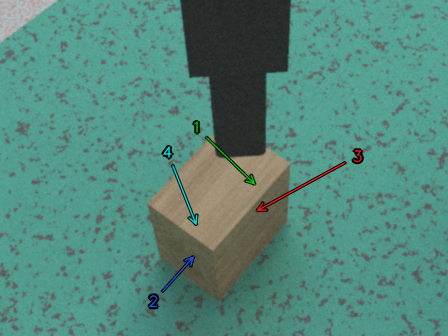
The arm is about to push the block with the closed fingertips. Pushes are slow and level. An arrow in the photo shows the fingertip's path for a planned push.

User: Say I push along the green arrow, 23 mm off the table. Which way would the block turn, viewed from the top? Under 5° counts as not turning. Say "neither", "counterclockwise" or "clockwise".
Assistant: clockwise
